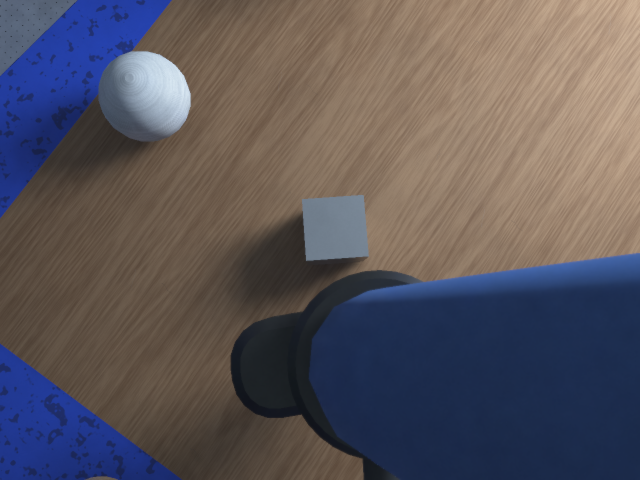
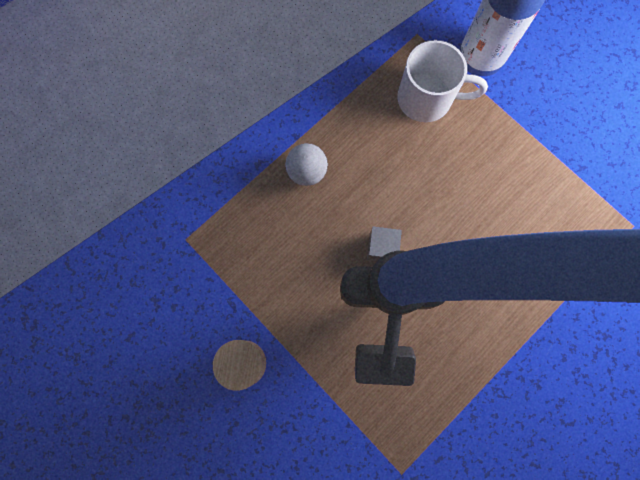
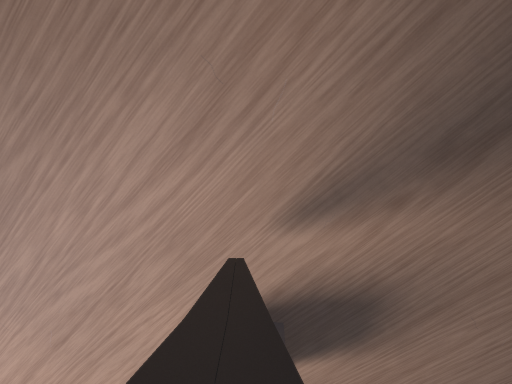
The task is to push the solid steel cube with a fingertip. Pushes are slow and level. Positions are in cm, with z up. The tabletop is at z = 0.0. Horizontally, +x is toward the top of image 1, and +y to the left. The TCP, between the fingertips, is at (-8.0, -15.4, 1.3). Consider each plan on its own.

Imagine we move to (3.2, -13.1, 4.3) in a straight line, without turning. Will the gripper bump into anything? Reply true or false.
true

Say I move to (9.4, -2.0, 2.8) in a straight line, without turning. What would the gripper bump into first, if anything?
The solid steel cube

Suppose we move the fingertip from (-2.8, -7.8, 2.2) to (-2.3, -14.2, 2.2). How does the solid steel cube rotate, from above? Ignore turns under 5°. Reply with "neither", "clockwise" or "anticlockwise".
anticlockwise
